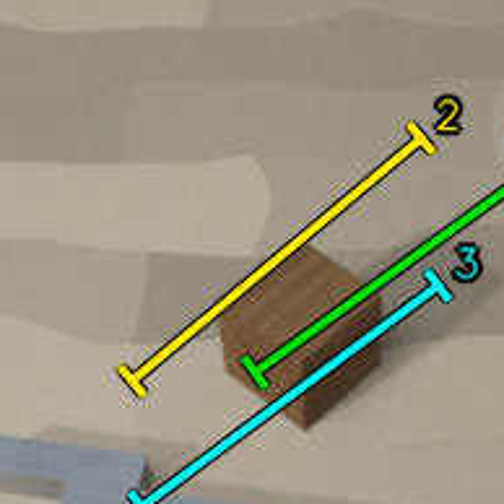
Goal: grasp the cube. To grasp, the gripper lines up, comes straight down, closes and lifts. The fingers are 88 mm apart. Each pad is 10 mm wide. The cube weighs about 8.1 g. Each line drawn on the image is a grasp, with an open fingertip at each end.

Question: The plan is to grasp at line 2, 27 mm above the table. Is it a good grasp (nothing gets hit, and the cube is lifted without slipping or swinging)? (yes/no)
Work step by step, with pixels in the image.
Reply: Open fingertips: [132, 380] and [421, 138]
Way in: clear.
Between the pads: nothing. They close 3 mm short of it.
Answer: no
